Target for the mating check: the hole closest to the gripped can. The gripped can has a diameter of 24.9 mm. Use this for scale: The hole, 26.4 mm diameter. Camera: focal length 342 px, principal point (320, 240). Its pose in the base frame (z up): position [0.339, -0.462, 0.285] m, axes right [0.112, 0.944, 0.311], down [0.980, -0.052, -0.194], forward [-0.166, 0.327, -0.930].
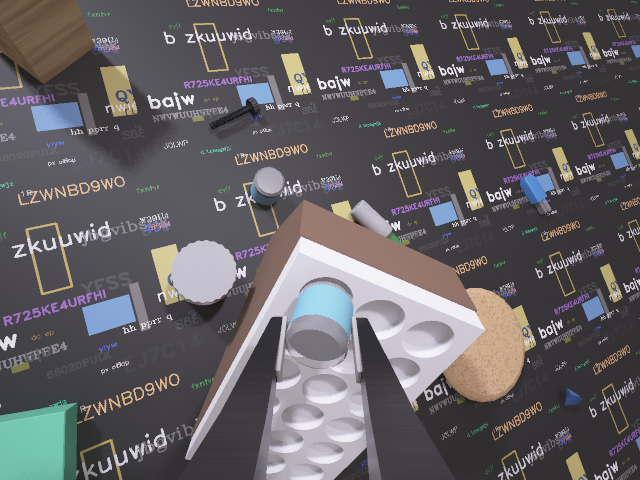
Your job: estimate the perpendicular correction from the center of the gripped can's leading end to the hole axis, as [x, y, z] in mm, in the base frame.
[3.4, 0.1, -3.0]
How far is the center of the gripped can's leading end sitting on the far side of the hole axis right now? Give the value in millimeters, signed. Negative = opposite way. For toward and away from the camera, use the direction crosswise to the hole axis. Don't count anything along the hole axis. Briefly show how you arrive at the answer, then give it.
Leading end at (326, 301), hole at (325, 299)
Gap along the axis ≈ 6.5 mm
Pushed straight in, it lands at (326, 292)
Its miss has a component of 7.5 px towards the camera
Scale that way ≈ 1.66 px/mm
Offset = 7.5 / 1.66 = 4.5 mm
Final answer: -4.5
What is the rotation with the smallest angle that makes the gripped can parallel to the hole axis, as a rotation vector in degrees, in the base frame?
[-7, -1, 6]
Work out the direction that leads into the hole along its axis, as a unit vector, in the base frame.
[-0.63, 0.31, -0.71]
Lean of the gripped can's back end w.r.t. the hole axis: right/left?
Left
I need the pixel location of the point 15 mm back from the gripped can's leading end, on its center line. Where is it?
(320, 324)
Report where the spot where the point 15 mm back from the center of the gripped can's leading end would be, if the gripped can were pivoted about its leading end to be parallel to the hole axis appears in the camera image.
(327, 324)
